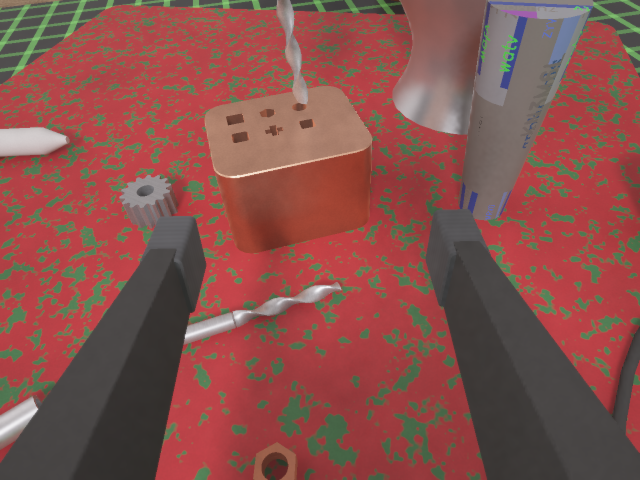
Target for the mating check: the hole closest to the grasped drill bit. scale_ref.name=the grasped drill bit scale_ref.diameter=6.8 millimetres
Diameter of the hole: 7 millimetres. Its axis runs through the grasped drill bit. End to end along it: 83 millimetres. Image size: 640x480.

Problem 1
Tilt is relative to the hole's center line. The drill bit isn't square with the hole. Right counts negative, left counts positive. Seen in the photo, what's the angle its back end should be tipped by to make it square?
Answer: -5°

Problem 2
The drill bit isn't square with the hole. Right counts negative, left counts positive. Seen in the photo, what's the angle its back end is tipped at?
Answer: 5°

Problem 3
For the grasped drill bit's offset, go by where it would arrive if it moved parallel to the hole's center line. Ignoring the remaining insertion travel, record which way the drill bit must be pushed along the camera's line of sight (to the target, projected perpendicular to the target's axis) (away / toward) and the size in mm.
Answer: Away, 2.8 mm

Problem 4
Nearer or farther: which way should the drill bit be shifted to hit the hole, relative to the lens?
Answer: Farther

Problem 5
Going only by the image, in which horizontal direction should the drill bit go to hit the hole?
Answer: Leftward
